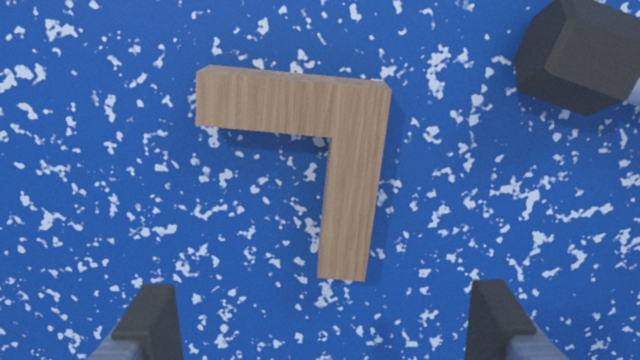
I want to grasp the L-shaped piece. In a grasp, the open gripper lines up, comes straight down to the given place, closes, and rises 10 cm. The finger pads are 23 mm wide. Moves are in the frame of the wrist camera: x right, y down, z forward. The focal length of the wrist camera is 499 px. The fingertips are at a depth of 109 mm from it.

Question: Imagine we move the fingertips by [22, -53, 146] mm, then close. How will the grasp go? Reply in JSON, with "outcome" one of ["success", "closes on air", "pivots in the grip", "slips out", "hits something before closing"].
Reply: {"outcome": "hits something before closing"}

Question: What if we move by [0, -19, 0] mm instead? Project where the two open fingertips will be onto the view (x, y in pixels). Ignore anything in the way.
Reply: [181, 245] and [466, 241]

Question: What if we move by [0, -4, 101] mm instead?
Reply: [249, 250] and [397, 248]

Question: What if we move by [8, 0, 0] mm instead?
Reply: [220, 334] and [505, 330]
